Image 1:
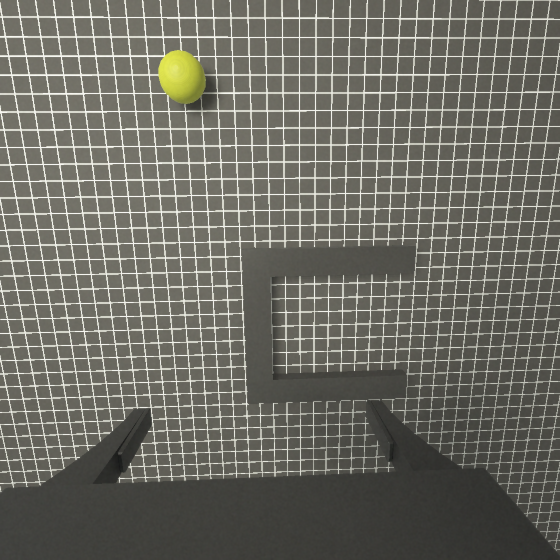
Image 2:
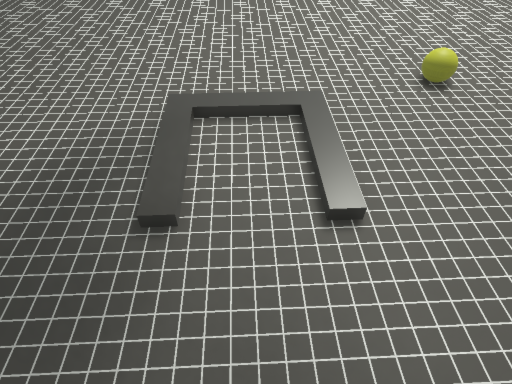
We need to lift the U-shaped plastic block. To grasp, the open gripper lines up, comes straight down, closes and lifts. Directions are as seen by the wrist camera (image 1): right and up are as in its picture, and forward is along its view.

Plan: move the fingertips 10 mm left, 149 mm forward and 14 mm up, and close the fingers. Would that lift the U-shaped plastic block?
Yes

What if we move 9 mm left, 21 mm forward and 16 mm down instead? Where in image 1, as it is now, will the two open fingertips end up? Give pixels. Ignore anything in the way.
(150, 428) and (337, 422)

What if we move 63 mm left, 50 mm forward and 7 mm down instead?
(84, 392) and (245, 387)

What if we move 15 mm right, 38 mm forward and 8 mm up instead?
(203, 373) and (373, 368)

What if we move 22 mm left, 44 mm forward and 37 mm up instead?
(144, 322) and (309, 318)

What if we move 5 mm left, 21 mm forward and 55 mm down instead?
(157, 502) and (345, 493)

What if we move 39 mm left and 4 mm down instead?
(67, 424) and (283, 417)

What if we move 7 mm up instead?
(151, 399) and (365, 392)

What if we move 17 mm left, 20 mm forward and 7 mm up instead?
(134, 385) and (324, 379)
